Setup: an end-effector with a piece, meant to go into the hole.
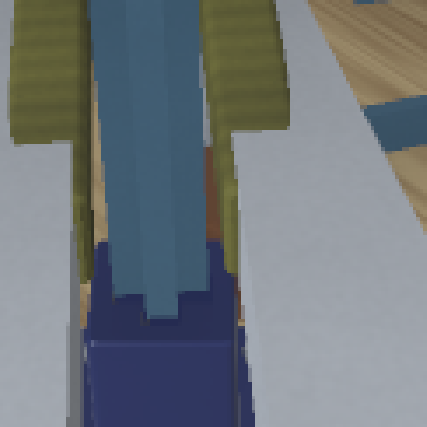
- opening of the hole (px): (163, 288)
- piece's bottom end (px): (160, 280)
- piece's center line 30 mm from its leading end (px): (146, 40)
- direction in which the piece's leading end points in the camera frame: [0.05, 0.81, 0.58]
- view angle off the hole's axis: 44.6°
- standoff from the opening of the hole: 2 mm
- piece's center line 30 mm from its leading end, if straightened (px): (146, 33)
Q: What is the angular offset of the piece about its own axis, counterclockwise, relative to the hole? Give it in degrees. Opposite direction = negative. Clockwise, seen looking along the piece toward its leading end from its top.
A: 4.5
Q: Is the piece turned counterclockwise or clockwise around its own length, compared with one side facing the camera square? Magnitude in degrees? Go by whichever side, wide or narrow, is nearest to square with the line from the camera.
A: 0.0°
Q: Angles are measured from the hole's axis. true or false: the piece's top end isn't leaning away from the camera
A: true
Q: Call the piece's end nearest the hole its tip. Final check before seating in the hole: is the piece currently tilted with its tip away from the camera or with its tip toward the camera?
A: It is tilted with its tip 1.8° away from the camera.
